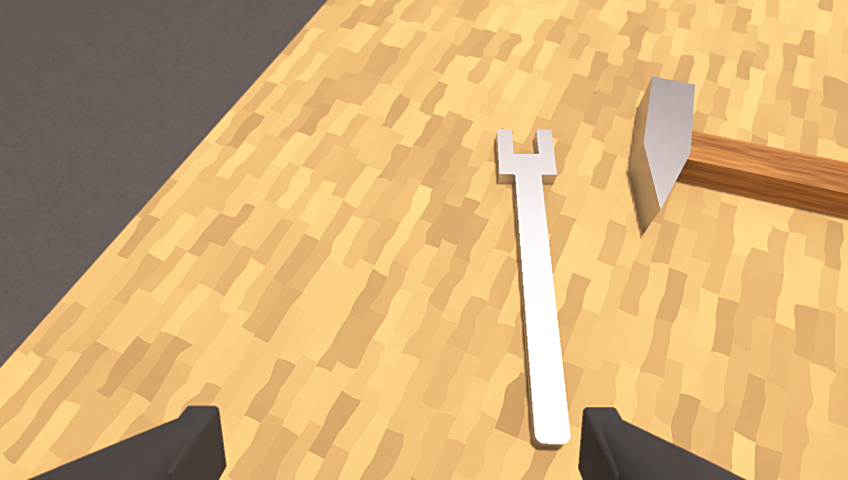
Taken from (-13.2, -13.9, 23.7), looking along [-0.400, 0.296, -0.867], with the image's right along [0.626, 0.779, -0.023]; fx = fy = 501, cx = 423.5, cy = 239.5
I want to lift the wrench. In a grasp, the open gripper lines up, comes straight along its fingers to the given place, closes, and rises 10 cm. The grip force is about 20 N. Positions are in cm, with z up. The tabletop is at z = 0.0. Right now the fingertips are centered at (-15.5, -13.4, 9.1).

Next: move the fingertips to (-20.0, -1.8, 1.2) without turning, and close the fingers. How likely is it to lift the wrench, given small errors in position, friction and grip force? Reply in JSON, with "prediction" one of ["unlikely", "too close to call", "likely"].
{"prediction": "too close to call"}

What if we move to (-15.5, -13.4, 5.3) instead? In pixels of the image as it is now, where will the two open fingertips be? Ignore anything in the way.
(264, 454) and (551, 456)
